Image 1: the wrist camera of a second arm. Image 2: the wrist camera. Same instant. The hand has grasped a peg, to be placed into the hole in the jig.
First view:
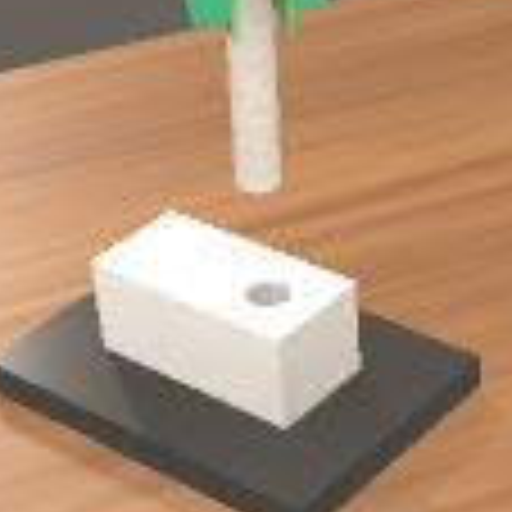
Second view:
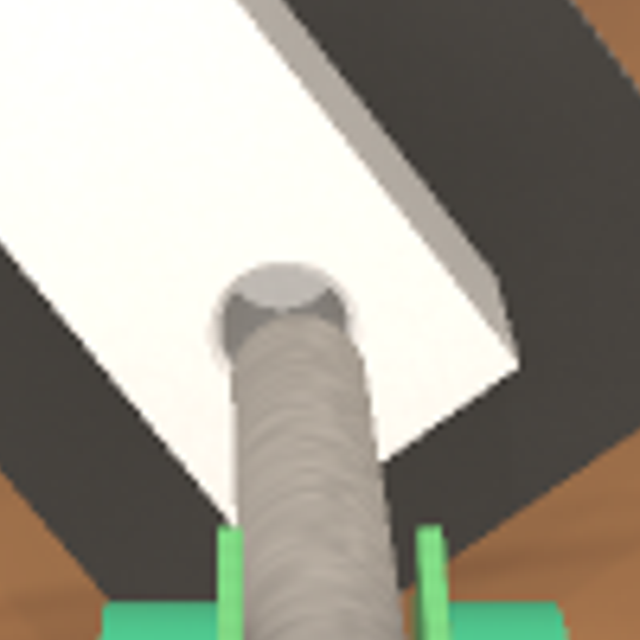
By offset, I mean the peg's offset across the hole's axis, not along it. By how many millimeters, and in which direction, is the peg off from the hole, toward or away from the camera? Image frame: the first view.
4.0 mm away from the camera
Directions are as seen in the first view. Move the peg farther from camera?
No
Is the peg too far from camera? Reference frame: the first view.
Yes
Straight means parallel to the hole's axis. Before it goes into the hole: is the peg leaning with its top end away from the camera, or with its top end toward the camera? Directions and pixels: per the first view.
toward
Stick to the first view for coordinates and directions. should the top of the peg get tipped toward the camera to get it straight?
no
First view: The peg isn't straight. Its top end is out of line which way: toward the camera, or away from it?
toward
